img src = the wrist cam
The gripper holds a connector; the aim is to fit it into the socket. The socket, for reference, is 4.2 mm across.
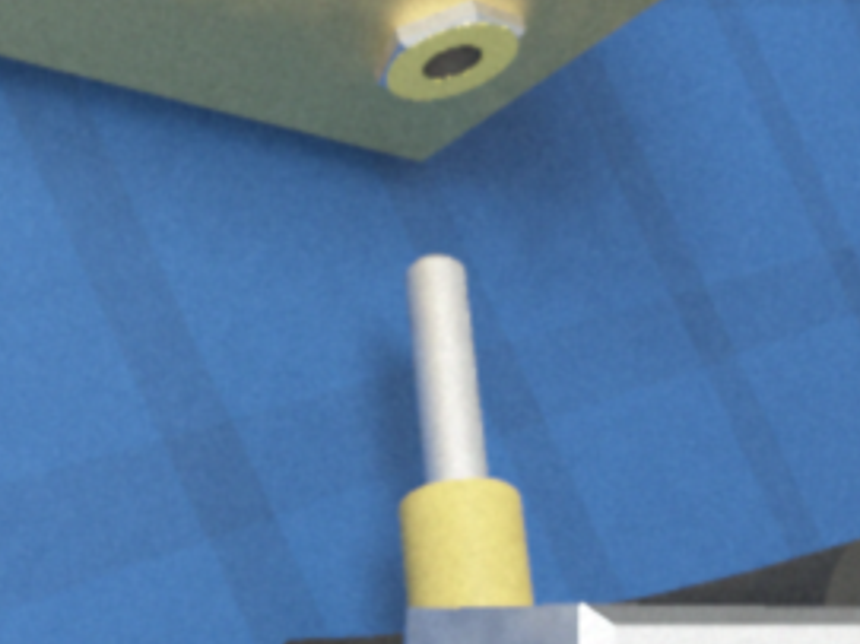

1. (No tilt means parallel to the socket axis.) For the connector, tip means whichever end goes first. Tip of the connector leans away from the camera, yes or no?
Yes

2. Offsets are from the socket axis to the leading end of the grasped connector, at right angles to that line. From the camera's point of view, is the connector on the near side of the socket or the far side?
The far side.

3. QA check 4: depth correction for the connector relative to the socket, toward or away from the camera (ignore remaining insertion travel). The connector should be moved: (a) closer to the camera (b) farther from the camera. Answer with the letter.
a

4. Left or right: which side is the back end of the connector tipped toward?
Left
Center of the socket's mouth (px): [452, 62]
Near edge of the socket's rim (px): [448, 47]
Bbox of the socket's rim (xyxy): [421, 44, 482, 79]
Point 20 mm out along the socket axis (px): [533, 336]
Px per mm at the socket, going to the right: 15.3
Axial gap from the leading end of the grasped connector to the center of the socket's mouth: 12.2 mm
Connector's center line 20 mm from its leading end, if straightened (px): [513, 546]
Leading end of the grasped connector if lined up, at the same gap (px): [501, 226]
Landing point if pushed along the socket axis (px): [387, 106]
